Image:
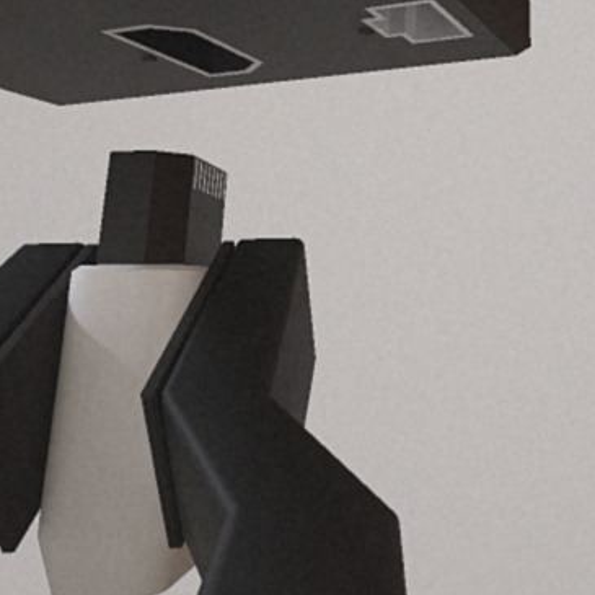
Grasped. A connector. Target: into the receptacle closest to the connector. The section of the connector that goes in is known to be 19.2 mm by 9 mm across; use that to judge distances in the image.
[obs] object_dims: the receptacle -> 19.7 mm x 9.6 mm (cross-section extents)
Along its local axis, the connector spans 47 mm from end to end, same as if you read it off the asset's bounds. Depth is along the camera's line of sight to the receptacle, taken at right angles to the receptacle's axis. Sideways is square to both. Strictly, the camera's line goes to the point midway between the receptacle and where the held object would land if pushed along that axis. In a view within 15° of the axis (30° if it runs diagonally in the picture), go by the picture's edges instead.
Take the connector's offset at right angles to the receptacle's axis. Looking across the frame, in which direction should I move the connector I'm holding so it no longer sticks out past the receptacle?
To the right.
